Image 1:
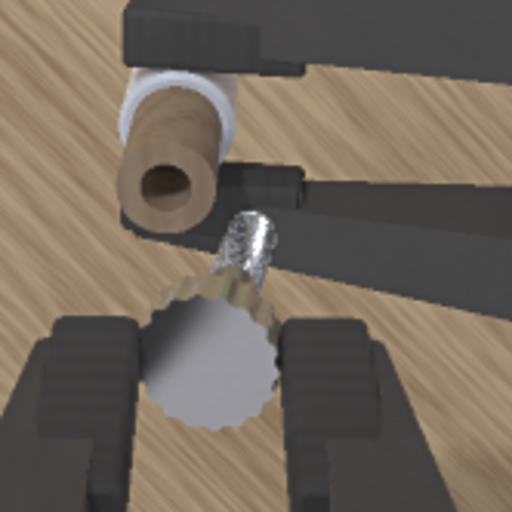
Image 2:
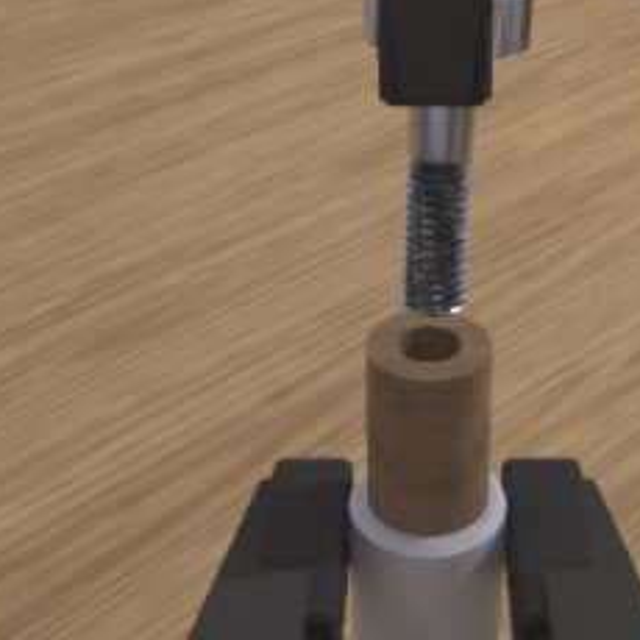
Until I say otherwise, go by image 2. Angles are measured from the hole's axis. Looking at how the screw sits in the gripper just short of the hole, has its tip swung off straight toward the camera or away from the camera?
Its tip has swung 8° toward the camera.
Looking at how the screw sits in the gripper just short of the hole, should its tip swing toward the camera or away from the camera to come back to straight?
Its tip should swing 8° away from the camera.
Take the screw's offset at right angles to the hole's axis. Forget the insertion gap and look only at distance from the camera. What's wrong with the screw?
Too close to the camera.
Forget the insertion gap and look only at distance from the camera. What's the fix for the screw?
Move it away from the camera.
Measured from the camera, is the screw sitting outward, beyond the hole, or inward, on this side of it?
Inward
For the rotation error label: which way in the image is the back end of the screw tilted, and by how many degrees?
Right, 2°
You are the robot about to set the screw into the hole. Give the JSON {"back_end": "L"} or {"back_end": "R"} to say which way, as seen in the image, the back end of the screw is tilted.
{"back_end": "R"}
